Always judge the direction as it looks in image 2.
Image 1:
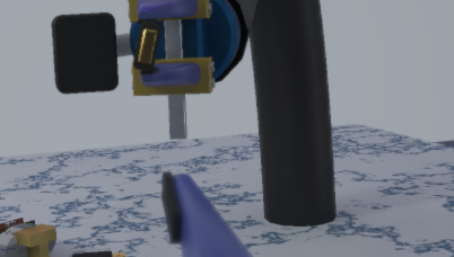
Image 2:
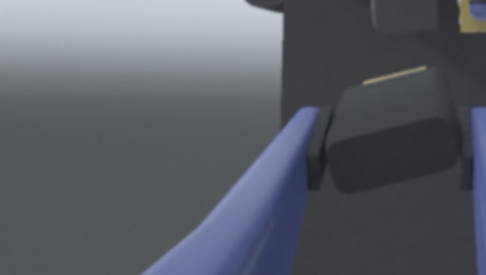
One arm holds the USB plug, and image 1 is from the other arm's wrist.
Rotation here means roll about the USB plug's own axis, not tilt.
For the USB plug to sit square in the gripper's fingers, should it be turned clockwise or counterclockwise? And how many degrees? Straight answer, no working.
14 degrees clockwise
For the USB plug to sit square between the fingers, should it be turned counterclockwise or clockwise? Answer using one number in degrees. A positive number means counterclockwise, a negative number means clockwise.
-14
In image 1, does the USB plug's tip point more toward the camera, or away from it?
Toward
